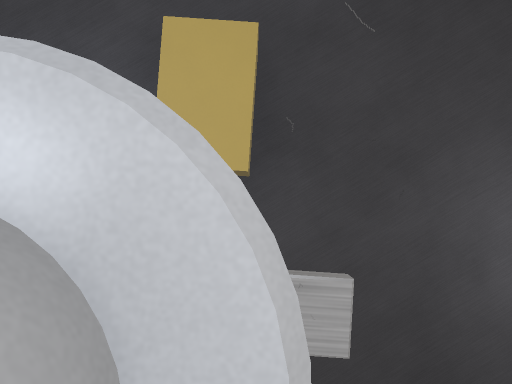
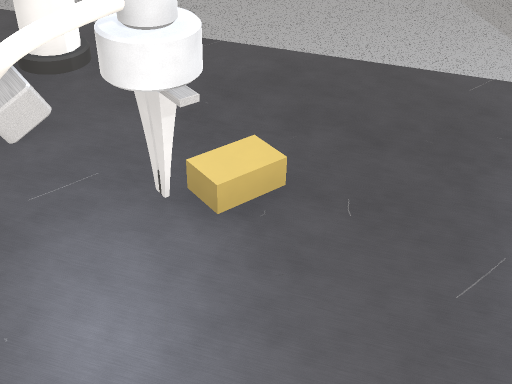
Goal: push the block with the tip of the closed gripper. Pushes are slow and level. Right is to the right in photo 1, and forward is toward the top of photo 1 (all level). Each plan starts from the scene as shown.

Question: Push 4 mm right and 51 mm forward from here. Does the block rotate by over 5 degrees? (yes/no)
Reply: no

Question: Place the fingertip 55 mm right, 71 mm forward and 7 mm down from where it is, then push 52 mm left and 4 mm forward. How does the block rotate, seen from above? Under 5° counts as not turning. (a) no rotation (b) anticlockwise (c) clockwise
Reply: a

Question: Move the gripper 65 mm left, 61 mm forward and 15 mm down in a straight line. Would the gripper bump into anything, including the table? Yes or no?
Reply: No

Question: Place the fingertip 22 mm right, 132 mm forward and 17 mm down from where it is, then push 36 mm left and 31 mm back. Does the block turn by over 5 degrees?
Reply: Yes.

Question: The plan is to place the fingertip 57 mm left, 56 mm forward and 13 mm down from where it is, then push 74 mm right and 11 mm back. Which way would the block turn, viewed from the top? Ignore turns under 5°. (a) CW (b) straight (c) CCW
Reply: c

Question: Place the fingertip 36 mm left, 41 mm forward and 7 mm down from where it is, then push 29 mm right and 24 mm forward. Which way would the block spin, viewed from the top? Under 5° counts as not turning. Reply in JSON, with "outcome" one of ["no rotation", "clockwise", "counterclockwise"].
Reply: {"outcome": "counterclockwise"}

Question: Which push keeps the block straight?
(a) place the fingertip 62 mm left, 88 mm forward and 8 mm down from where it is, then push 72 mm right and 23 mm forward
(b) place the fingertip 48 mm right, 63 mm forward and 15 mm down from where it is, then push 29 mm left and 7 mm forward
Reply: (b)

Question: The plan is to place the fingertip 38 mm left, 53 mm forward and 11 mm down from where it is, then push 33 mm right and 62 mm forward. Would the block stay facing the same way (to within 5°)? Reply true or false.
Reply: false

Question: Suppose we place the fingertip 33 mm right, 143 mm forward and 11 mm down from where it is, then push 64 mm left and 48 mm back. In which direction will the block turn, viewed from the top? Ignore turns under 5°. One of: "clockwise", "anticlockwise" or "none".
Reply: anticlockwise
